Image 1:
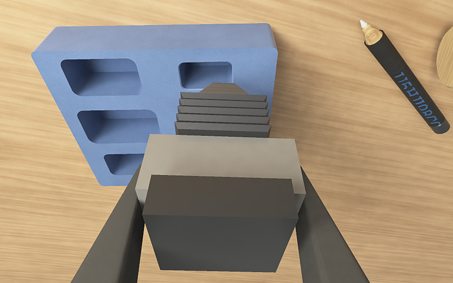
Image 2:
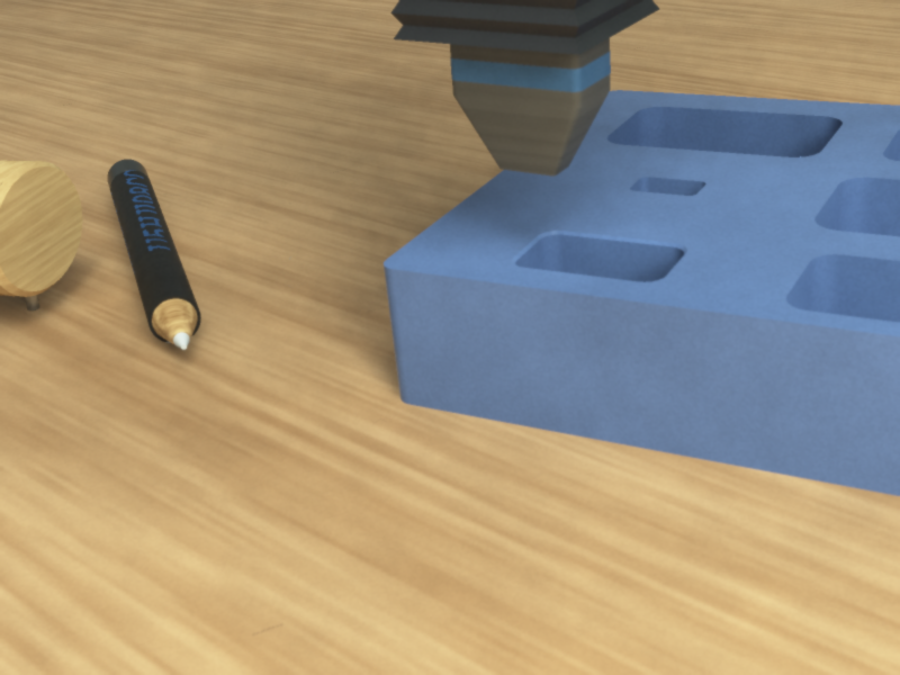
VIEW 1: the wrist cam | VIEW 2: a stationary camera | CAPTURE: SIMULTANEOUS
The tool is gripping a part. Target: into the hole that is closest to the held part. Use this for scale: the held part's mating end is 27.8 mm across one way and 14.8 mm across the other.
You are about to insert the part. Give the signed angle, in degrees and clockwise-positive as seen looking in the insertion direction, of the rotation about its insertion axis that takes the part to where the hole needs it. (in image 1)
-3°

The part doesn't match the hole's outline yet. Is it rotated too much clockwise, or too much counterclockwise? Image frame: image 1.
It's rotated too much clockwise.

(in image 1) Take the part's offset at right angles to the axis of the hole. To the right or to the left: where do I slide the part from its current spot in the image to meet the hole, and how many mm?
To the left, 10.2 mm

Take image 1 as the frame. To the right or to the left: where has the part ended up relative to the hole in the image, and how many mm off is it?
To the right, 10.2 mm

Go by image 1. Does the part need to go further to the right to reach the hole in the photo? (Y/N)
N

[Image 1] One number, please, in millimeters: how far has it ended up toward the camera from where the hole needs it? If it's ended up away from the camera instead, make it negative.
+6.1 mm

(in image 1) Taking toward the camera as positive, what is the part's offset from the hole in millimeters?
6.1 mm

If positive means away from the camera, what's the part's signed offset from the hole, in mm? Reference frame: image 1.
-6.1 mm
